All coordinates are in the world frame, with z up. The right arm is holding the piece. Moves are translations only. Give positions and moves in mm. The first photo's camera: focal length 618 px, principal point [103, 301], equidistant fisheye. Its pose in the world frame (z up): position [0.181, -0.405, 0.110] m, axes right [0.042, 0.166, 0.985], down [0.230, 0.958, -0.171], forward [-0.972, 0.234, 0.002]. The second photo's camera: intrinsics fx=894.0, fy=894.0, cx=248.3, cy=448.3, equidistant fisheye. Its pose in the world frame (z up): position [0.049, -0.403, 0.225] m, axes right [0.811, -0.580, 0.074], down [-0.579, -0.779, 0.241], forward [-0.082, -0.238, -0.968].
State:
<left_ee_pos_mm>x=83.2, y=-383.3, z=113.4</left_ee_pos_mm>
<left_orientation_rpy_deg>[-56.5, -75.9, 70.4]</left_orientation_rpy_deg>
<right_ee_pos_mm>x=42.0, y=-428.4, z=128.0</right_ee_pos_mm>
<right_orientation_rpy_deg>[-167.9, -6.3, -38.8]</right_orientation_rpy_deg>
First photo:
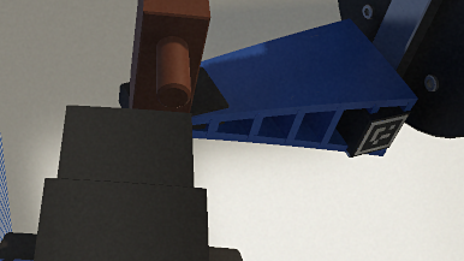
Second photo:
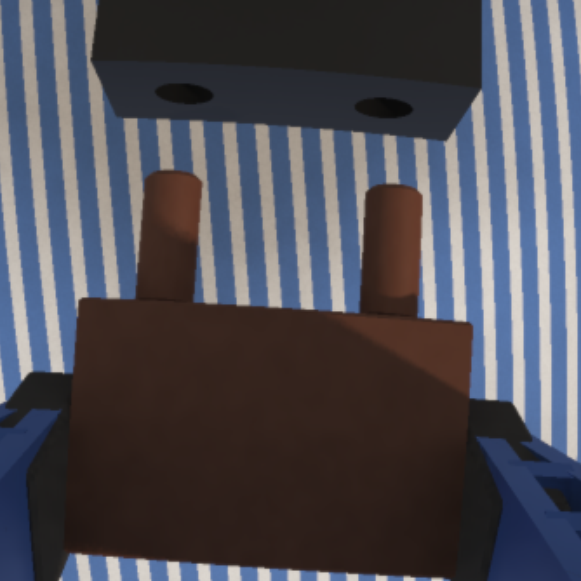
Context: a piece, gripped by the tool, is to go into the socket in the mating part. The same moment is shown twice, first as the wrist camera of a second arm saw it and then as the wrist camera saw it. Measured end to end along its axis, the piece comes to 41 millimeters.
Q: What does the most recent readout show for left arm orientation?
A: [-56.5, -75.9, 70.4]
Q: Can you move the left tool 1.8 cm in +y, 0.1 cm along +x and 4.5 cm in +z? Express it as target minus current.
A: x=1.0, y=18.0, z=45.0
